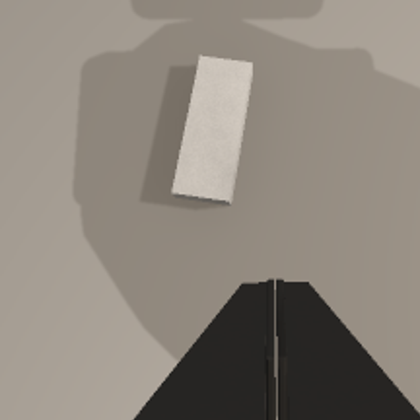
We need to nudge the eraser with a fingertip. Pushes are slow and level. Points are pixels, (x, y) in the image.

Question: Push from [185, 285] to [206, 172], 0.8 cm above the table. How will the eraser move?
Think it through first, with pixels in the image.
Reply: In the image, it goes mostly up.
The center of mass is at [215, 128].
The push's line passes through the center of mass.
Pushing up, through the center of mass, slides it with almost no turn.
Answer: It slides along with almost no turn.
